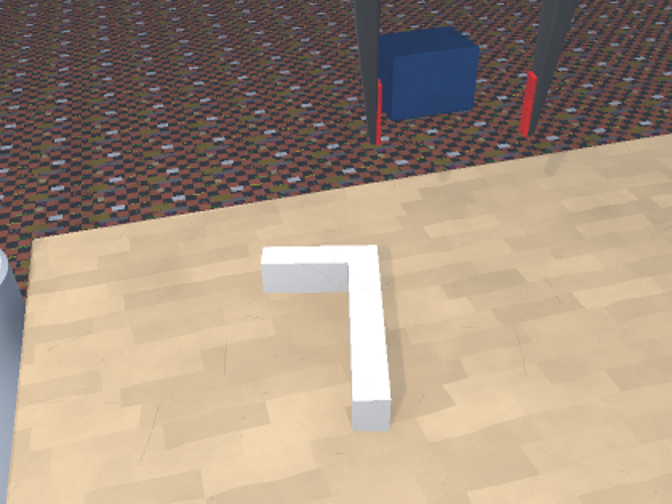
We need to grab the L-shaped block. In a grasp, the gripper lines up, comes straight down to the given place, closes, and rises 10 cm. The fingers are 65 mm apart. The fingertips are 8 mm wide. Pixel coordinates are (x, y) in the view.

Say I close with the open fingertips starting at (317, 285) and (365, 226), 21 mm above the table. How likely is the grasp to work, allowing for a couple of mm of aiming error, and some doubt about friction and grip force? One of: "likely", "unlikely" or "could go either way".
could go either way
